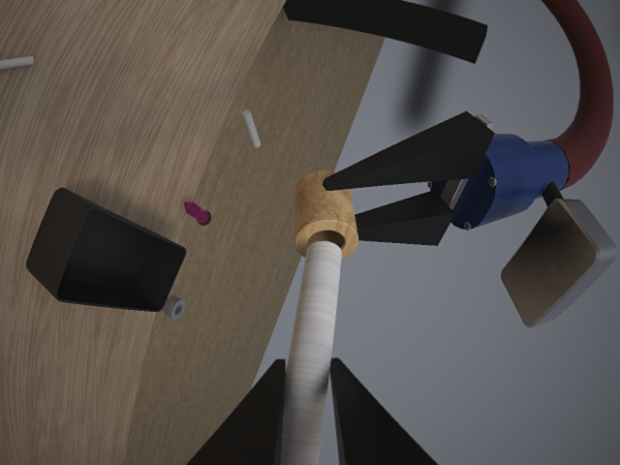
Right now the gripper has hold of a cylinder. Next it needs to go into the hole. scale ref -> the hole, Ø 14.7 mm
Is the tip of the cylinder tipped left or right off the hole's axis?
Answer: Right
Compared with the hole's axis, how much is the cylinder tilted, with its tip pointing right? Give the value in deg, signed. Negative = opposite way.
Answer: +9
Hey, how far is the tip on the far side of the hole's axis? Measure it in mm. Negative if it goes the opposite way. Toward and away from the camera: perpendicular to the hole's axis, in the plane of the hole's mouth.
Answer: +1
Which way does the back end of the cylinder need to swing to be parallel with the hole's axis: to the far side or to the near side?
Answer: Near side
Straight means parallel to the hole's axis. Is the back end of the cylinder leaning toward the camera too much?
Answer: No
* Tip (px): (324, 250)
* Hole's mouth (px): (326, 243)
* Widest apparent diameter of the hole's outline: 35 px
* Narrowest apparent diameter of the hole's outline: 23 px
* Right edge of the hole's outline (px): (344, 242)
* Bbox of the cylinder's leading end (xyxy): [308, 240, 340, 259]
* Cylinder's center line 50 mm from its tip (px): (308, 369)
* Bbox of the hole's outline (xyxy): [308, 231, 344, 254]
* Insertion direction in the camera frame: [-0.02, -0.73, 0.68]
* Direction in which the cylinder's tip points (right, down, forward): [0.13, -0.77, 0.63]
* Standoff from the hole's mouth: 3 mm
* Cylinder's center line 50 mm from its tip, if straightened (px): (331, 367)
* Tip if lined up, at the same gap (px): (326, 248)
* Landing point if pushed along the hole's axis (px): (324, 245)
